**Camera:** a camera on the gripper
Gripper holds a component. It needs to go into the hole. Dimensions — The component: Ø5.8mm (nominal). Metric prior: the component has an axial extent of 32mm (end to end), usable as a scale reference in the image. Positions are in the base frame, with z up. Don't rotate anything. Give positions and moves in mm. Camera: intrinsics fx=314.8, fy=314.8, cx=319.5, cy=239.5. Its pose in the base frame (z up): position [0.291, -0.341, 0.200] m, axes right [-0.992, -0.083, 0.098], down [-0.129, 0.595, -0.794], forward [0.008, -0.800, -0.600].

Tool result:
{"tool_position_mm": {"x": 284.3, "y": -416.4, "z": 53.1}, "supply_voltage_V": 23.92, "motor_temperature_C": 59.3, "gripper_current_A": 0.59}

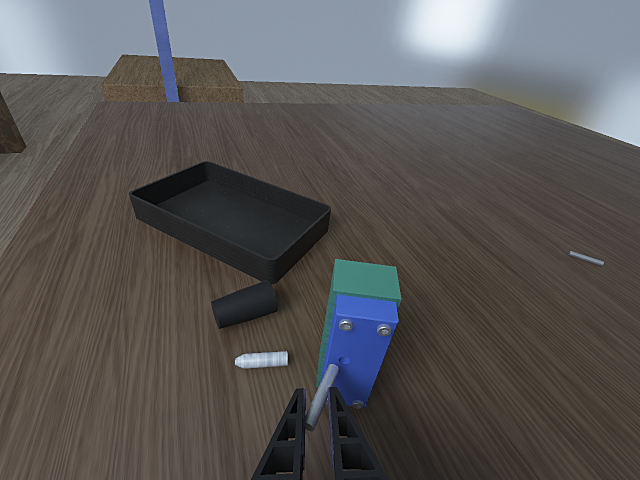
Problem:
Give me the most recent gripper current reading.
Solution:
0.59 A

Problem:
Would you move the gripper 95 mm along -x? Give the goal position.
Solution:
{"x": 189.3, "y": -416.4, "z": 53.1}
